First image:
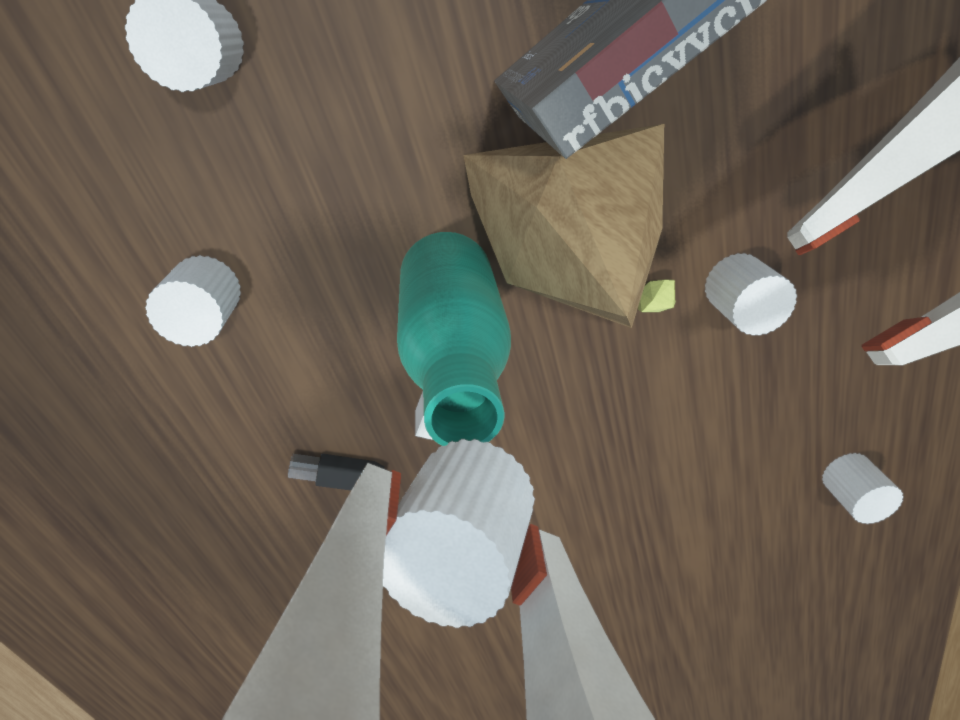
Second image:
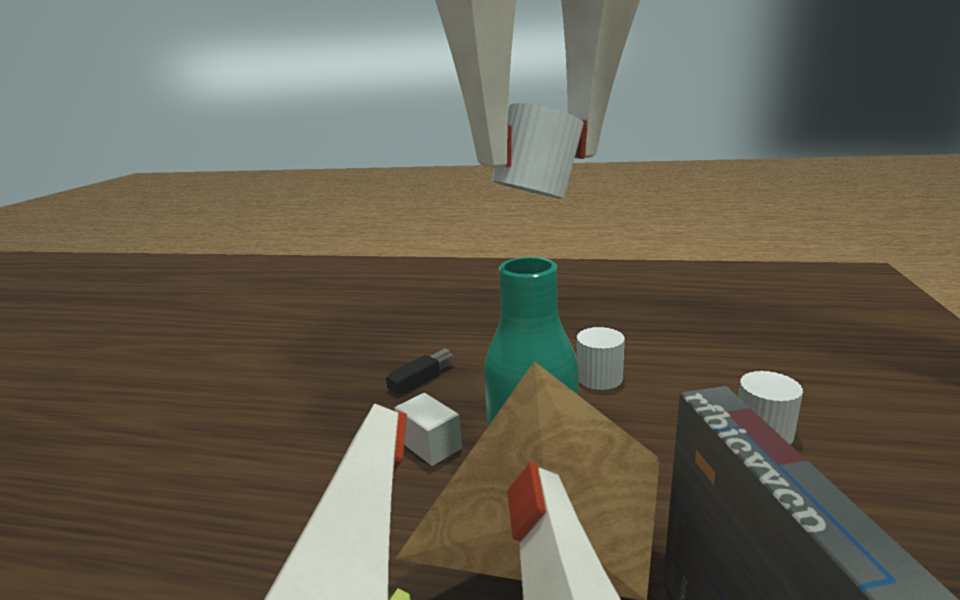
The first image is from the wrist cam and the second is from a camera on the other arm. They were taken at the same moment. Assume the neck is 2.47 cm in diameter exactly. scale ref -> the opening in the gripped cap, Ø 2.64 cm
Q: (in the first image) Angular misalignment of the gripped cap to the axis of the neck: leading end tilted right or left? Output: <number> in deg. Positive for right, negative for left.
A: 19.0
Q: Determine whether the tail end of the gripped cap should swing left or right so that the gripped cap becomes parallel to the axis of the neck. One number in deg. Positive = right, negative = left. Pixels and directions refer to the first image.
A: 19.0
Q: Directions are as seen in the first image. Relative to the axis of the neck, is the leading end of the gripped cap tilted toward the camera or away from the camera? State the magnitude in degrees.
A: Away, 10.9°
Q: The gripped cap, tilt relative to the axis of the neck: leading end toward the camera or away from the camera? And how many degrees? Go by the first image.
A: Away, 10.9°
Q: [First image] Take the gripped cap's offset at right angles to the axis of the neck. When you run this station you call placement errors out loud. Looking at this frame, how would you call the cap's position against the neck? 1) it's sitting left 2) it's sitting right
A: 2
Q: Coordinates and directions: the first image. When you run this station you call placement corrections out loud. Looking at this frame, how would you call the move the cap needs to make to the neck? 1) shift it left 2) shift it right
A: 1
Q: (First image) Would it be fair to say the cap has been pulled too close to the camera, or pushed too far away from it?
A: pulled
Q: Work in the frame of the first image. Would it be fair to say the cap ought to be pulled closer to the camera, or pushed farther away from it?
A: pushed
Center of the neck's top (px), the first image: (464, 419)
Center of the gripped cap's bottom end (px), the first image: (476, 491)
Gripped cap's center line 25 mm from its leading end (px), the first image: (447, 555)
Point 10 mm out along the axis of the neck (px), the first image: (467, 439)
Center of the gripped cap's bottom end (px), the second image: (527, 189)
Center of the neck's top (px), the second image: (527, 265)
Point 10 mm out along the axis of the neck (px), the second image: (527, 243)
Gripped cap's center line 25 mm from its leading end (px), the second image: (543, 127)
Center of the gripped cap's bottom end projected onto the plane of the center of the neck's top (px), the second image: (529, 266)
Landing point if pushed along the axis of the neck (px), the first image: (466, 416)
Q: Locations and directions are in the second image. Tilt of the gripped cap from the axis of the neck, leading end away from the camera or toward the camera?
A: Toward
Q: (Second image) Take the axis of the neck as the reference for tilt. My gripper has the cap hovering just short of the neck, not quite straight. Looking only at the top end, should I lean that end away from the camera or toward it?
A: Toward the camera.
